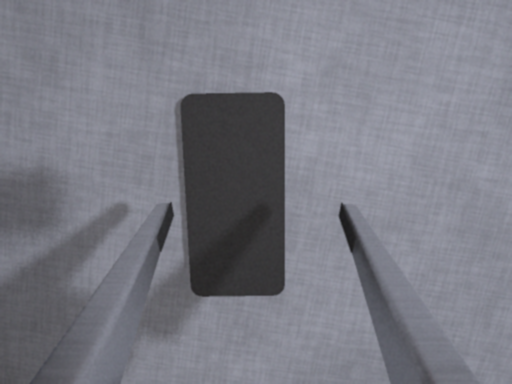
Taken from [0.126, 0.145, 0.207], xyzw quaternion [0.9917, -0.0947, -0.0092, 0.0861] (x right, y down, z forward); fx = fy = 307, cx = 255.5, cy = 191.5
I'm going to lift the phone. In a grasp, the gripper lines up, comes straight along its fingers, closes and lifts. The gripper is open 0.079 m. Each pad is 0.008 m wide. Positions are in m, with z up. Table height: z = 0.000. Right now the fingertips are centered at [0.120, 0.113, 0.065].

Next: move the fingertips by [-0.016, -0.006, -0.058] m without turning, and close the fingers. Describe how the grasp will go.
It's held firmly, and lifts cleanly.

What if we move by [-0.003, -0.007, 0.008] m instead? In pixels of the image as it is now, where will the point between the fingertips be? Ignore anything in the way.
[252, 228]

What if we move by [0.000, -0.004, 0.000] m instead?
[257, 216]

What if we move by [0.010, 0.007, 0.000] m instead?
[275, 191]

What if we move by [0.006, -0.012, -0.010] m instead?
[272, 225]

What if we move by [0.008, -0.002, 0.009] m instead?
[273, 214]

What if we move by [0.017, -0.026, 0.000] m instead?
[301, 254]

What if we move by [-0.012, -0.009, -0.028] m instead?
[238, 217]
